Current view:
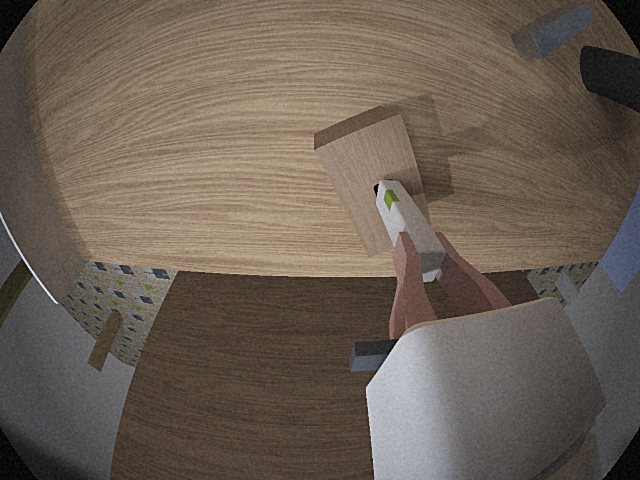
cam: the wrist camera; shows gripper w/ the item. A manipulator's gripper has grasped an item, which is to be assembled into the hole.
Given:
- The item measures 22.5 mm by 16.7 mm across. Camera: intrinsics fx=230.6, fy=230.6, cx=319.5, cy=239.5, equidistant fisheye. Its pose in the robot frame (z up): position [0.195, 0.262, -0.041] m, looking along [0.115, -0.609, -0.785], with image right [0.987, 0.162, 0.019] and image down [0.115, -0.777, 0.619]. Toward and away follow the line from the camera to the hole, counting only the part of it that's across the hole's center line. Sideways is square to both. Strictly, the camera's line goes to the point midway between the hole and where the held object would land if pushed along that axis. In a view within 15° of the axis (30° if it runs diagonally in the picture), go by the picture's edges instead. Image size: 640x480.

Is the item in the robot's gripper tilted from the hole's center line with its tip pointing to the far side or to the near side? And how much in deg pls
0.0°
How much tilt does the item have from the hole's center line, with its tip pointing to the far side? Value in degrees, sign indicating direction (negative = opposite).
0.0
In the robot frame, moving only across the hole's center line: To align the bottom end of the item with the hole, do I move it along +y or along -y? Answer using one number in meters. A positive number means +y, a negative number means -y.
-0.0037
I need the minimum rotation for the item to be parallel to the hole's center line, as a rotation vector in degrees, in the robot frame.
[0, 0, 0]
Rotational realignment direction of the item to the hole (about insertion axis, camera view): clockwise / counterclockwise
counterclockwise
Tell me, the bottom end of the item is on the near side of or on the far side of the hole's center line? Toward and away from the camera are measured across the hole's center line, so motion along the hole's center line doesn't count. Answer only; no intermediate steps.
Near side
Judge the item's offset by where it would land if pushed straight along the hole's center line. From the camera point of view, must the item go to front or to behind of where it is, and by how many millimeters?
To behind, 4.4 mm
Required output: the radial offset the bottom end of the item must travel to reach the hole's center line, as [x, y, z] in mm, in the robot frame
[2.5, -3.7, 0.0]
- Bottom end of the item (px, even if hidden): [387, 192]
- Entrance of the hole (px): [386, 193]
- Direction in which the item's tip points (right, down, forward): [-0.02, -0.62, 0.78]
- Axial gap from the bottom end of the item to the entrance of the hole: 0.0064 m
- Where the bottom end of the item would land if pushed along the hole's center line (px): [385, 189]
